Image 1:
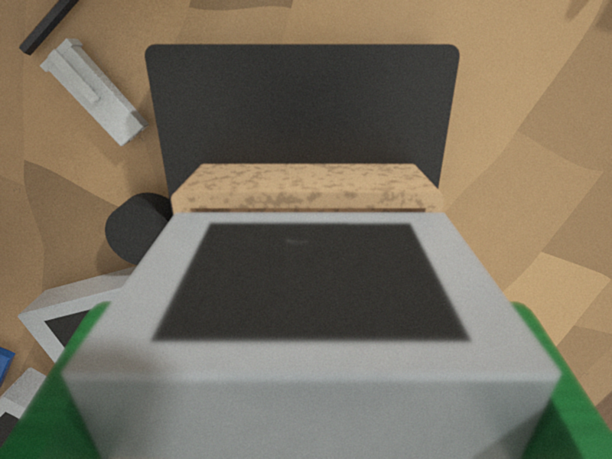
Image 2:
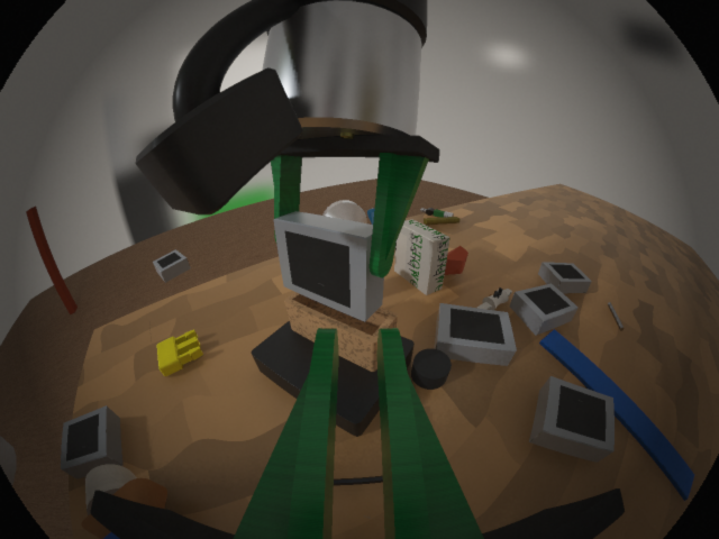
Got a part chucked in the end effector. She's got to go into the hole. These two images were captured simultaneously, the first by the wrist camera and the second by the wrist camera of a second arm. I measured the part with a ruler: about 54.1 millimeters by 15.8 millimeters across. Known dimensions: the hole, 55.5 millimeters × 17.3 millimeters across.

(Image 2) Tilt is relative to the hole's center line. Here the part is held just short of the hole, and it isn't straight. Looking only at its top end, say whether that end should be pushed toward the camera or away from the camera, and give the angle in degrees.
Toward the camera, 2°
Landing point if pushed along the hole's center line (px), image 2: x=331, y=311
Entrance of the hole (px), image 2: x=337, y=307
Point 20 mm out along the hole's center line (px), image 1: x=307, y=288
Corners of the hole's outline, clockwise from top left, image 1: x=189, y=208, x=425, y=208, x=416, y=270, x=199, y=270
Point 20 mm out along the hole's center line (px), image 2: x=334, y=277
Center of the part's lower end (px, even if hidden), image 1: x=309, y=244
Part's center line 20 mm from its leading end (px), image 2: x=327, y=261
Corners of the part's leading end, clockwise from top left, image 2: x=285, y=287, x=303, y=276, x=380, y=305, x=364, y=321
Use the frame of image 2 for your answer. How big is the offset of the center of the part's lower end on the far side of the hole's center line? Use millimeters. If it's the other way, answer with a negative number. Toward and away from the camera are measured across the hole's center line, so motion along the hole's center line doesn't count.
-3.2
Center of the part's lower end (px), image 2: x=329, y=296
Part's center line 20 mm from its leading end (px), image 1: x=310, y=307
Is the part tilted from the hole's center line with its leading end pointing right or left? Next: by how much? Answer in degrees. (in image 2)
2° left
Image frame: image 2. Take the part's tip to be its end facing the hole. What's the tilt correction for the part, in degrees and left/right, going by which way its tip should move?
2° right
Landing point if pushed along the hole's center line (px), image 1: x=309, y=223
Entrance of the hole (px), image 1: x=307, y=240
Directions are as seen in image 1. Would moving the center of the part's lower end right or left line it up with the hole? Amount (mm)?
0.5 mm left
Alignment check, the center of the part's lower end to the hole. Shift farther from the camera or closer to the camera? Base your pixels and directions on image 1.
Farther
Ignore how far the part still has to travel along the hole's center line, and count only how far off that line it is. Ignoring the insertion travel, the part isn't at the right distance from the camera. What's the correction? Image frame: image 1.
Move it farther from the camera.
